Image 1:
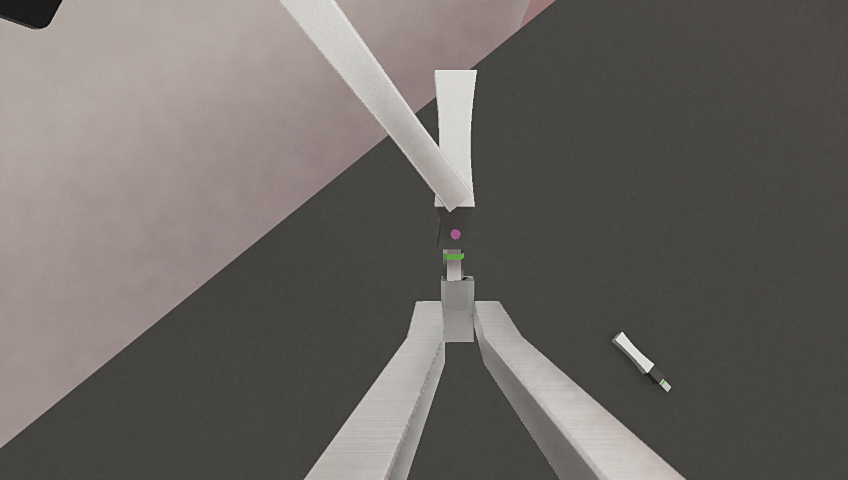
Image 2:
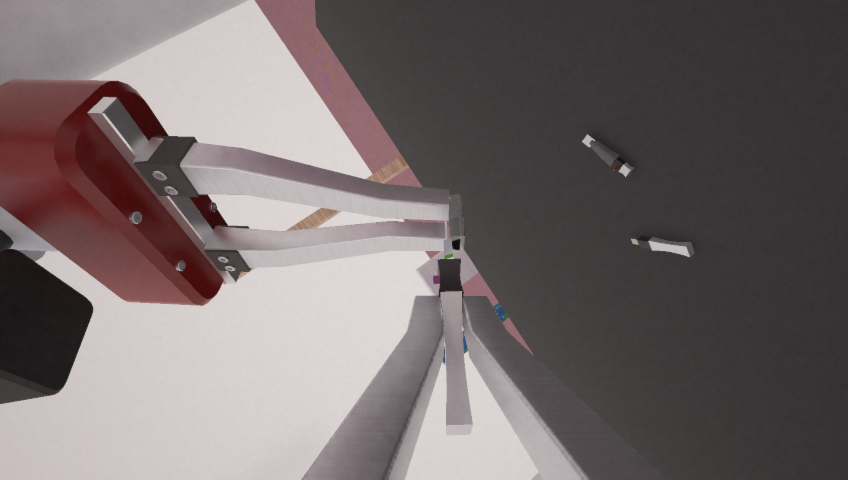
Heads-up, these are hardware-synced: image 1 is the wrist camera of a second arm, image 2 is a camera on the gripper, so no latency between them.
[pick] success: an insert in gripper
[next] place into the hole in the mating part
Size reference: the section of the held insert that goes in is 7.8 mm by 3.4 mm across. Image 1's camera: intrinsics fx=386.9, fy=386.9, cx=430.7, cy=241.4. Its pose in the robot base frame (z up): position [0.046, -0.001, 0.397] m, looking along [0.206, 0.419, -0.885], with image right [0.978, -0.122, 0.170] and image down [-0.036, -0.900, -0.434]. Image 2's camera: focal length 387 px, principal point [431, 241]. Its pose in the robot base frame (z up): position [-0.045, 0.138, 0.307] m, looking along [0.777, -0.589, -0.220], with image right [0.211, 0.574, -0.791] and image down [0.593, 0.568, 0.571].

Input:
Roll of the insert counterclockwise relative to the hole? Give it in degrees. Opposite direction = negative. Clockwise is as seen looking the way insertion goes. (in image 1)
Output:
1.1
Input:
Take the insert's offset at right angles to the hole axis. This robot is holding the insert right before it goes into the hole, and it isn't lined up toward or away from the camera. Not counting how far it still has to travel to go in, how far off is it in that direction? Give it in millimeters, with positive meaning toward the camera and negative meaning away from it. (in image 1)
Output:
+3.6 mm
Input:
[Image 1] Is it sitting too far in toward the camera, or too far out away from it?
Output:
Too far in toward the camera
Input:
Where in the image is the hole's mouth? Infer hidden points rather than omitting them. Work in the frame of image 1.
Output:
[457, 278]
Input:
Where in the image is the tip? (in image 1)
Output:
[453, 279]
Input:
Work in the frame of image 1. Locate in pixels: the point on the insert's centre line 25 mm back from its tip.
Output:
[453, 212]
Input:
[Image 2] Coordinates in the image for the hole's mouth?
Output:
[455, 244]
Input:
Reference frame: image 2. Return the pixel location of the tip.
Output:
[447, 243]
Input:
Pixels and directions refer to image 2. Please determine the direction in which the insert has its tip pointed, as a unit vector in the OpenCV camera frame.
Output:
[-0.02, -0.79, 0.61]
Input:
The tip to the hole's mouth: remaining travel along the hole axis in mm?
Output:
0.5 mm
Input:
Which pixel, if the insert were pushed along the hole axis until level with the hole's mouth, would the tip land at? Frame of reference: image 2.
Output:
[447, 242]
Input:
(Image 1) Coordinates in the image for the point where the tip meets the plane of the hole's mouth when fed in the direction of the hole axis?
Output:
[453, 280]
